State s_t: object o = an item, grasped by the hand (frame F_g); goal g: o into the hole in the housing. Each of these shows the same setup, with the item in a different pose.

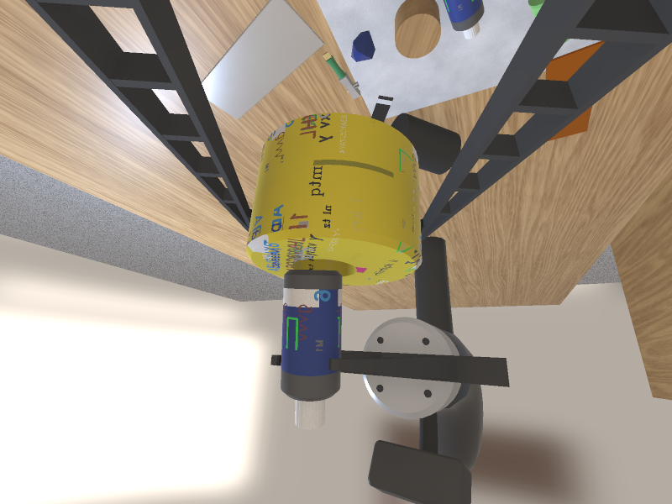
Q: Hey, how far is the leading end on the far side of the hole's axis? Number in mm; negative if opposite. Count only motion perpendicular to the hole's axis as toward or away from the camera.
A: -6.2

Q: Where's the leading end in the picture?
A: (313, 270)

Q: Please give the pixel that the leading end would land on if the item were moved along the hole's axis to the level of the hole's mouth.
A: (314, 264)

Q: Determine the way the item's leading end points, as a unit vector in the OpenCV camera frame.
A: [0.02, -1.00, 0.08]

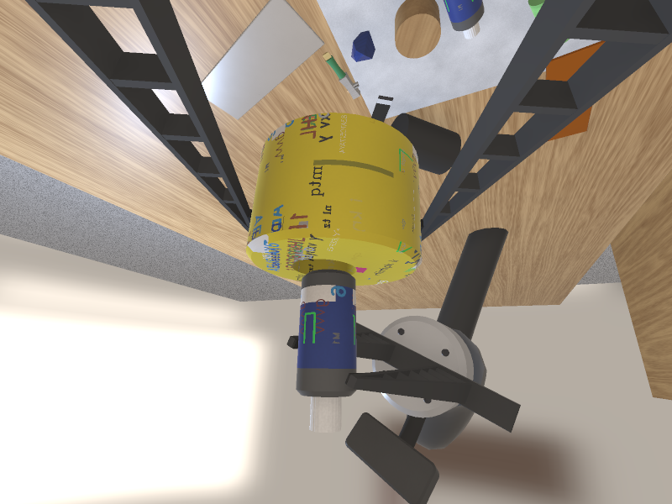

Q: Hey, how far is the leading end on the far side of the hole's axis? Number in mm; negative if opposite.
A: +4.4

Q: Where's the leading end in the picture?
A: (328, 275)

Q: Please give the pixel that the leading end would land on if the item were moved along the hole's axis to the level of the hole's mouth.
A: (329, 271)

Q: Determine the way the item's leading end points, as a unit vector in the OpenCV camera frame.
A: [0.01, -0.93, 0.36]

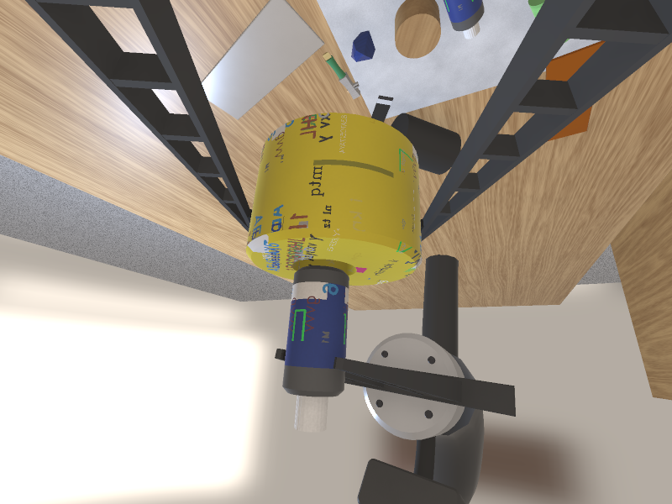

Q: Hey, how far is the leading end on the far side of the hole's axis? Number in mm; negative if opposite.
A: +0.6

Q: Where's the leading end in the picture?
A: (322, 272)

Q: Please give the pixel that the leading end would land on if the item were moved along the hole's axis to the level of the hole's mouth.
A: (322, 269)

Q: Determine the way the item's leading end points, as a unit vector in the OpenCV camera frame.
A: [0.06, -0.94, 0.32]

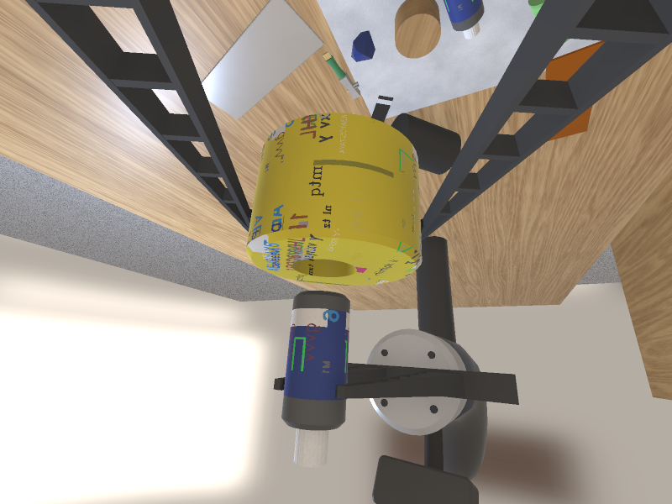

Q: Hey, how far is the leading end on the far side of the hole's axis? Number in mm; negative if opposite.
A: 0.0

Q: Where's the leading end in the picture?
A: (322, 295)

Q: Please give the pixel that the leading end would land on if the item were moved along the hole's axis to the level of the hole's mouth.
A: (324, 269)

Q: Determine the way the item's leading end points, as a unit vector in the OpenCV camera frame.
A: [0.06, -0.94, 0.33]

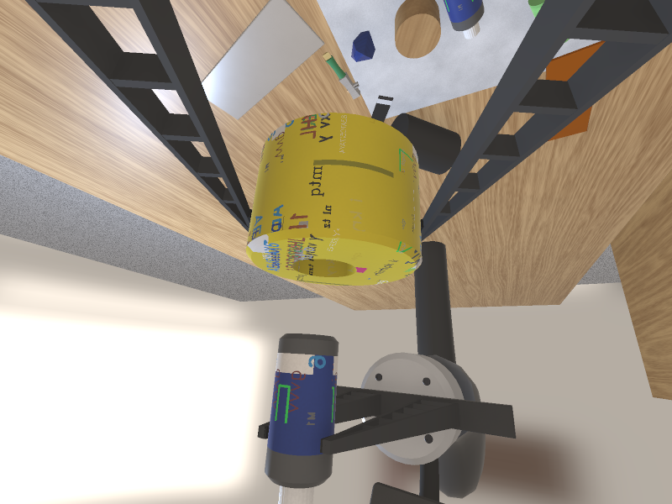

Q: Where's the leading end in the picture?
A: (309, 335)

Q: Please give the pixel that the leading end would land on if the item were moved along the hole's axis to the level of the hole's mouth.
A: (315, 268)

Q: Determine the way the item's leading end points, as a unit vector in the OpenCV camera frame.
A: [0.06, -0.94, 0.33]

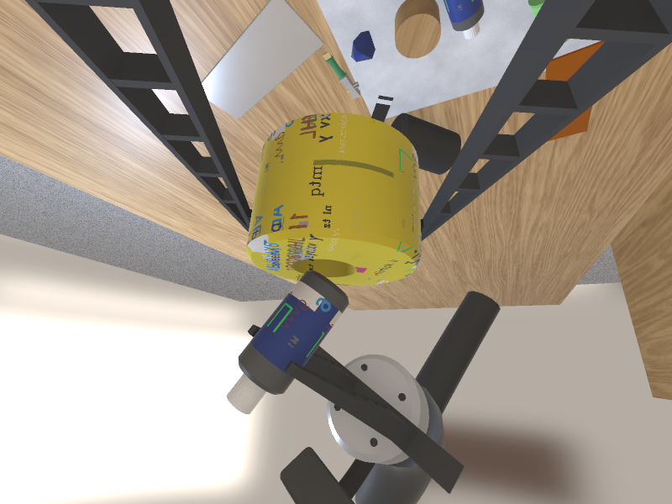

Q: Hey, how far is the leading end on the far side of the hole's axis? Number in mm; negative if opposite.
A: +4.6

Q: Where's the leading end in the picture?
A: (330, 284)

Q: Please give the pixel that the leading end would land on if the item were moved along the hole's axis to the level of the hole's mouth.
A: (330, 272)

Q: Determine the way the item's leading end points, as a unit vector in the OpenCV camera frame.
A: [0.60, -0.77, 0.23]

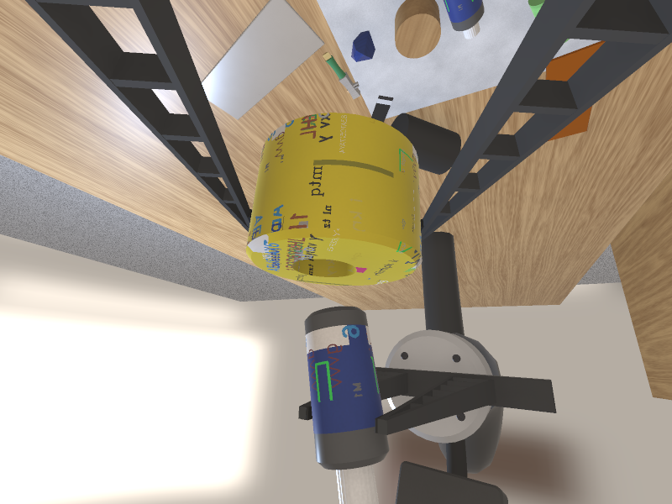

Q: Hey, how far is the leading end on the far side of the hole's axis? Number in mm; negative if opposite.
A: -8.8

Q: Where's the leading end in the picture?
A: (334, 313)

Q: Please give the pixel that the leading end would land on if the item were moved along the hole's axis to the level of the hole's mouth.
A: (337, 264)

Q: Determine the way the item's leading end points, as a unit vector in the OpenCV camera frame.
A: [-0.13, -0.90, 0.42]

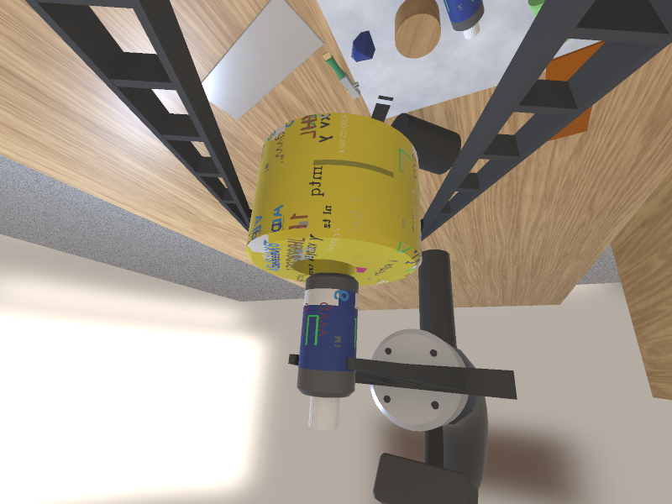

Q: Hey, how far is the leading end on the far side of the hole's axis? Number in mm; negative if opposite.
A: +6.6

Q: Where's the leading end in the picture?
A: (332, 277)

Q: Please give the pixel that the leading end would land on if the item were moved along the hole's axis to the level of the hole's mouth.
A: (332, 273)

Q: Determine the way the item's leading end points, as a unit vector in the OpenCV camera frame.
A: [0.06, -0.96, 0.29]
